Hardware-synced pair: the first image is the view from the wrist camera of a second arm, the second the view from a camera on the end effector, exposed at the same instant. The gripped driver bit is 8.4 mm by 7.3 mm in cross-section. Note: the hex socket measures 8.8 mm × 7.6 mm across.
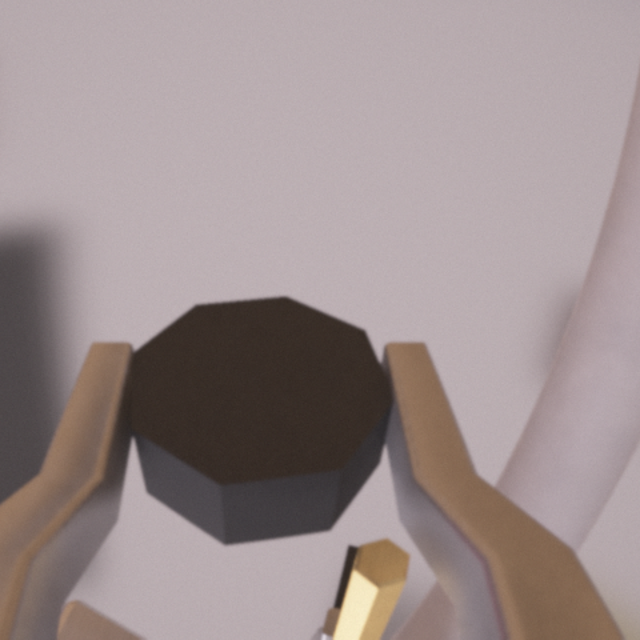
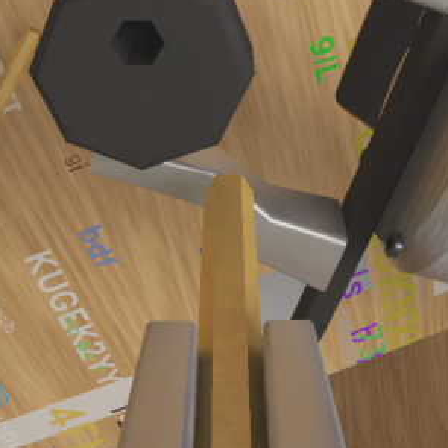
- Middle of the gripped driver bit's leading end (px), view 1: (383, 560)
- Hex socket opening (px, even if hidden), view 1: (224, 442)
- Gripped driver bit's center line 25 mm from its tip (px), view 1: (358, 628)
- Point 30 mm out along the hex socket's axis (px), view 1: (230, 539)
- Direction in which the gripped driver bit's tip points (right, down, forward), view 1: [0.00, -0.78, -0.63]
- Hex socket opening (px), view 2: (137, 43)
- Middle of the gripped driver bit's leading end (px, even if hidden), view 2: (228, 190)
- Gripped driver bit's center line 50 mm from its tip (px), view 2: (230, 406)
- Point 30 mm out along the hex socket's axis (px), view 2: (109, 123)
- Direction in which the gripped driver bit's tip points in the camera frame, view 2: [-0.03, -0.64, 0.77]
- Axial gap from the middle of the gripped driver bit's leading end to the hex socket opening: 0.2 mm
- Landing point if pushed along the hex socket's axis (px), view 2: (228, 189)
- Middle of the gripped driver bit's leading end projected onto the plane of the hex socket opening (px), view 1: (383, 560)

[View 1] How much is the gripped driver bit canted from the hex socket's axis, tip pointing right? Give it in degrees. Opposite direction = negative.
0

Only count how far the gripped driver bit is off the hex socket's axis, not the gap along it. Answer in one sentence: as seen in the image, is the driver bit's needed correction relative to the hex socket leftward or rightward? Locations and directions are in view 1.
Its needed correction is leftward.

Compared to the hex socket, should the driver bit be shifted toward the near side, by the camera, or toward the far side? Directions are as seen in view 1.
Toward the far side, 18.5 mm.

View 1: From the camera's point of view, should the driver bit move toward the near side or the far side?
Toward the far side.

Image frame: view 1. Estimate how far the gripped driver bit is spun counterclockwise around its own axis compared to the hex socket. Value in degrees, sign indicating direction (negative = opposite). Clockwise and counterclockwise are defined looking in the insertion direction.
+3

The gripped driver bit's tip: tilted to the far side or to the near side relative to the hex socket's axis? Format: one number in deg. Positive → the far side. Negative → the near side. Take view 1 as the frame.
0

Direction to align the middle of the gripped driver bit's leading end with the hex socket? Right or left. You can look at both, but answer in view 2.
Left

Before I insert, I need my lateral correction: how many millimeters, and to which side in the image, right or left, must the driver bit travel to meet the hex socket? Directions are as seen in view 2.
18.1 mm, left
